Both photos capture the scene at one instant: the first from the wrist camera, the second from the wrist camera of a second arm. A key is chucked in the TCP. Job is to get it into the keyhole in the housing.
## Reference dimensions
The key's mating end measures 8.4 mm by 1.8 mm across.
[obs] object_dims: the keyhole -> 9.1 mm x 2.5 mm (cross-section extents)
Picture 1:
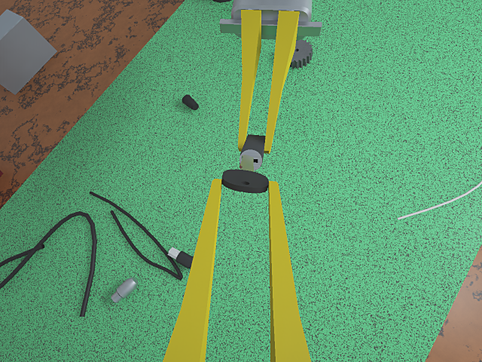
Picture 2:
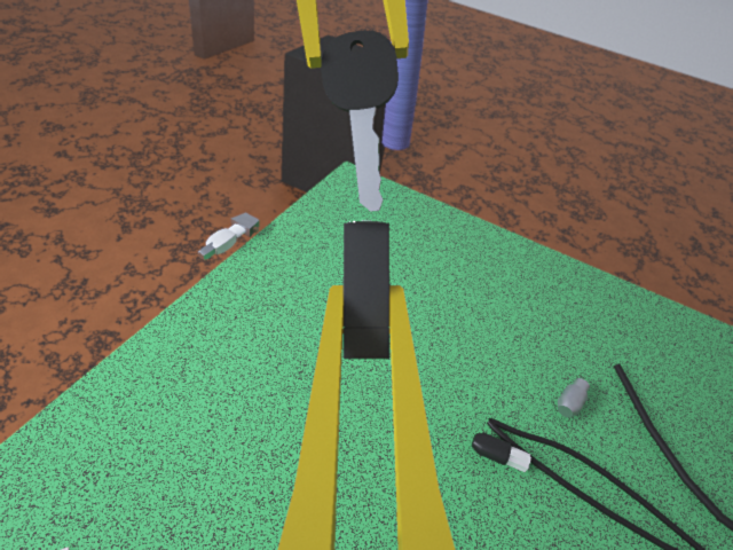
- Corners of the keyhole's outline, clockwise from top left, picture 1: [243, 158], [258, 159], [257, 162], [243, 161]
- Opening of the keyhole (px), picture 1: [250, 160]

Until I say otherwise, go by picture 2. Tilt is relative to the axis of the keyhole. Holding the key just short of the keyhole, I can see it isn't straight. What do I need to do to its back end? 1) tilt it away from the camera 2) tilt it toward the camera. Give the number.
1
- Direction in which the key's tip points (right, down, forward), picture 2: [0.11, 0.99, 0.04]

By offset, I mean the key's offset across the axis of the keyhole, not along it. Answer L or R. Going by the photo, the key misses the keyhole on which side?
R

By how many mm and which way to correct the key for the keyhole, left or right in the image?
2.6 mm left
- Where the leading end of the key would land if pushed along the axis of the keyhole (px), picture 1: [246, 154]

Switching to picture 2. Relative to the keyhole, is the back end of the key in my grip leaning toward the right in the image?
No
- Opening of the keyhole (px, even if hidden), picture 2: [366, 224]

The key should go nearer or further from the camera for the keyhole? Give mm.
Further, 4.0 mm.

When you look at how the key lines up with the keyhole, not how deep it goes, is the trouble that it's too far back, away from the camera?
No
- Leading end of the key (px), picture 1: [246, 156]
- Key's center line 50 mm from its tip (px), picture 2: [356, 43]
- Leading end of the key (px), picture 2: [374, 211]
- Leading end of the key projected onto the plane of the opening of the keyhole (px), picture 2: [375, 222]
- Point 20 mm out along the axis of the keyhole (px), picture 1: [246, 173]
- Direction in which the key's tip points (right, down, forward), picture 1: [0.03, -0.36, 0.93]

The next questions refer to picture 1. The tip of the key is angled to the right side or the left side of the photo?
It is angled to the left side.

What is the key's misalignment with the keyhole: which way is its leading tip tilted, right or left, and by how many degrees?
Left, 5 degrees
